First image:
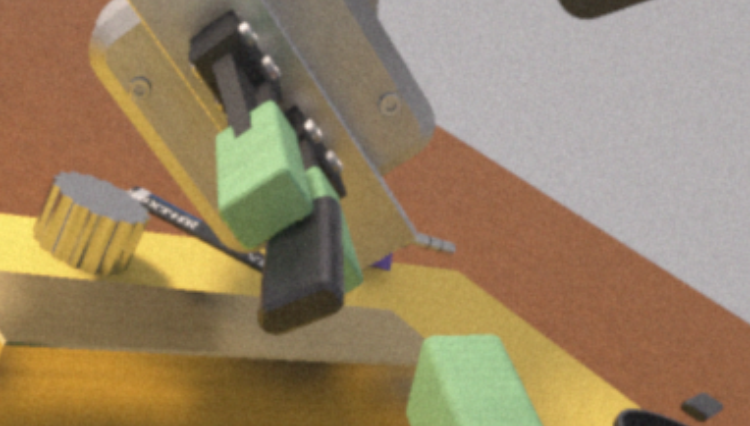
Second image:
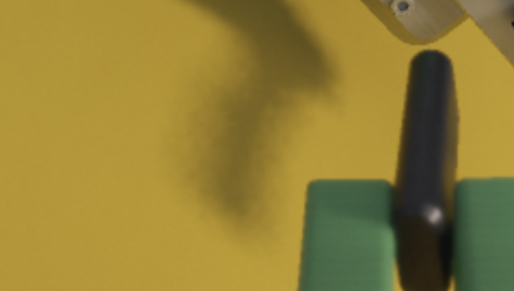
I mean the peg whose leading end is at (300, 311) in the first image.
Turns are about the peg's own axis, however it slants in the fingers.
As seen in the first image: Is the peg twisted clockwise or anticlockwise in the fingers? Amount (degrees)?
7 deg clockwise
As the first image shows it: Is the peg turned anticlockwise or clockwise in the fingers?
Clockwise
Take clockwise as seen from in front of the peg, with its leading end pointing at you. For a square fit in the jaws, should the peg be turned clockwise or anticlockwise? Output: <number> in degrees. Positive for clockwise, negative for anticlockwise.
-7
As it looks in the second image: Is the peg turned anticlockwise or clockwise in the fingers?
Anticlockwise
